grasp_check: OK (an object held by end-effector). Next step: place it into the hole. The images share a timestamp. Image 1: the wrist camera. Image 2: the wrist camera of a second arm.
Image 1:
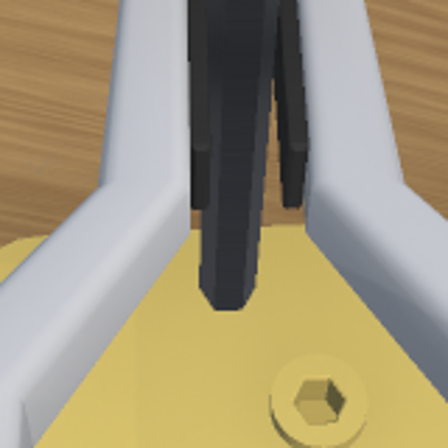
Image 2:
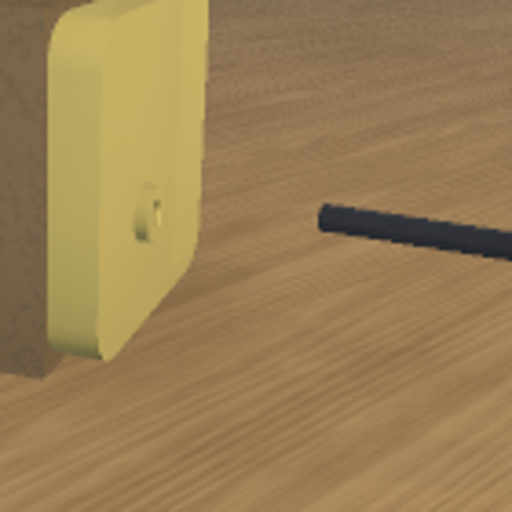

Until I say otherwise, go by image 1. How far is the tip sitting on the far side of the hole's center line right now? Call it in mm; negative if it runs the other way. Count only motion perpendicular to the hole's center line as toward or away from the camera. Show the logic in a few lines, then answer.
Image 1: tip at x=227, y=289, hole at x=319, y=399
Image 2: tip at x=319, y=216, hole at x=156, y=214
Let g be the gap along the axis, d the offset away from image 1's camera, and s the offset to the right in image 1
s ≈ -13.6 mm
In image 1 it looks 10.2 mm out along the axis: 0.38 g + 0.92 d + 0.08 s = 10.2
In image 2 it looks 38.4 mm out along the axis: 0.96 g + 0.04 d - 0.28 s = 38.4
Solving: g = 36.1 mm, d = -2.7 mm
So: -2.7
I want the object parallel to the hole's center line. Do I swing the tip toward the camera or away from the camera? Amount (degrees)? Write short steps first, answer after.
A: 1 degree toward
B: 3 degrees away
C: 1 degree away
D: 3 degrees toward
If it were straight, the object would be seen about 26° from end-on
It's seen about 27° from end-on
Its rear end leans 27 - 26 = 1° away from the camera, so its tip points toward the camera
So: C
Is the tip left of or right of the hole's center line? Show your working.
Tip at x=227, y=289, hole at x=319, y=399
Gap along the axis ≈ 36.2 mm
Pushed straight in, it lands at x=221, y=403
Its miss has a component of 96.5 px left
Scale that way ≈ 7.11 px/mm
Offset = 96.5 / 7.11 = 13.6 mm
So: Left
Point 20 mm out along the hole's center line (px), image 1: x=330, y=340
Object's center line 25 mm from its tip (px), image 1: x=233, y=180
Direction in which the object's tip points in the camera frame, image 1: [0.02, 0.64, 0.77]
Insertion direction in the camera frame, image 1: [0.02, 0.61, 0.79]
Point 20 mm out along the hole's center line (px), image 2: x=239, y=225
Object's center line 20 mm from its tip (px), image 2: x=405, y=230
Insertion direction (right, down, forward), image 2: [-0.95, -0.13, 0.29]
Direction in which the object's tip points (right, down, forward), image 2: [-0.94, -0.15, 0.29]
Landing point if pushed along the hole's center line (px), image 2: x=173, y=198
